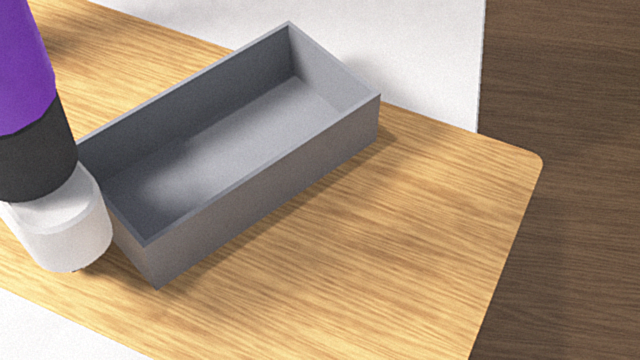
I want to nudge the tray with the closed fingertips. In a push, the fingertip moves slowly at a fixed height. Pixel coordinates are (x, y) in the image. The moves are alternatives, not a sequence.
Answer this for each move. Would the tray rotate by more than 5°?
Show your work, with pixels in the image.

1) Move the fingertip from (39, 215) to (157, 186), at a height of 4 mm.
Center of mass: (228, 152)
Looking along the push, its line passes 4 mm right of the center of mass.
That leaves almost no lever to turn it.
Answer: No.

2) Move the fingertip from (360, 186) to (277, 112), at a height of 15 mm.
Center of mass: (228, 152)
Looking along the push, its line passes 57 mm right of the center of mass.
Pushing on the right turns it counterclockwise.
Answer: Yes.

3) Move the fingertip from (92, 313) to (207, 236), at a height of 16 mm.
Center of mass: (228, 152)
Looking along the push, its line passes 51 mm right of the center of mass.
Pushing on the right turns it counterclockwise.
Answer: Yes.

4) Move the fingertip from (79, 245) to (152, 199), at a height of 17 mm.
Center of mass: (228, 152)
Looking along the push, its line passes 2 mm left of the center of mass.
That leaves almost no lever to turn it.
Answer: No.

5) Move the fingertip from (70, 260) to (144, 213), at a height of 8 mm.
Center of mass: (228, 152)
Looking along the push, its line passes 1 mm left of the center of mass.
That leaves almost no lever to turn it.
Answer: No.
